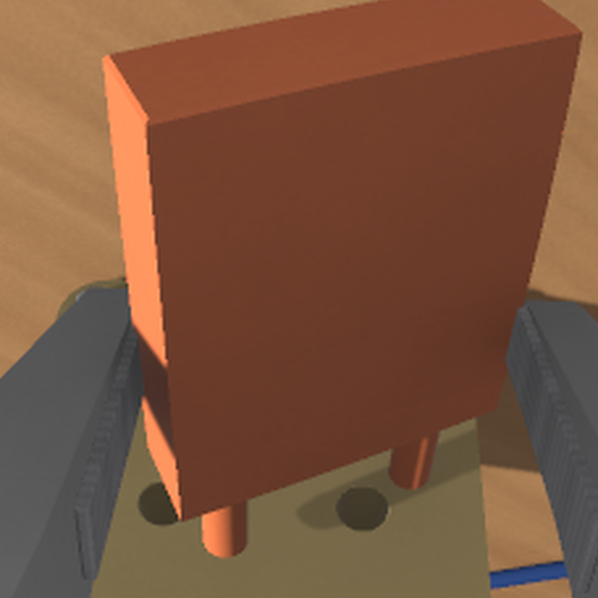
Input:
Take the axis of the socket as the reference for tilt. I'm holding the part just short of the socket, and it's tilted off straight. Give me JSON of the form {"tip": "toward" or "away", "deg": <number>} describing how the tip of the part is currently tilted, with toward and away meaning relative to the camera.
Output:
{"tip": "toward", "deg": 6}

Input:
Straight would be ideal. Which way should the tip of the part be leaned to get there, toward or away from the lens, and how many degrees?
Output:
Away from the lens, 6°

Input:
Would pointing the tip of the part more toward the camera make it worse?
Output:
Yes

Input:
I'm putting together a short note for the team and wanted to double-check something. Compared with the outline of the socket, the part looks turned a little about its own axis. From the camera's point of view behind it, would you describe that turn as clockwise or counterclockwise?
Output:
Counterclockwise

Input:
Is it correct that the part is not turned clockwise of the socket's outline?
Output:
Yes

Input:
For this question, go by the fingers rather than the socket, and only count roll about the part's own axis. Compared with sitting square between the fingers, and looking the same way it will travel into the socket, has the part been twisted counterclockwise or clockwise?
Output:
counterclockwise

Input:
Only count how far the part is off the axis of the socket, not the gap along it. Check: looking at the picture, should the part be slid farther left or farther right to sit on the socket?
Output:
Farther left

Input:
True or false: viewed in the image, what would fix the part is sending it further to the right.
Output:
False

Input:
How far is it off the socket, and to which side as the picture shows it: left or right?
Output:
7.3 mm to the right

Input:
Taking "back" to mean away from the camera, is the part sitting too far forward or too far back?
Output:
too far forward
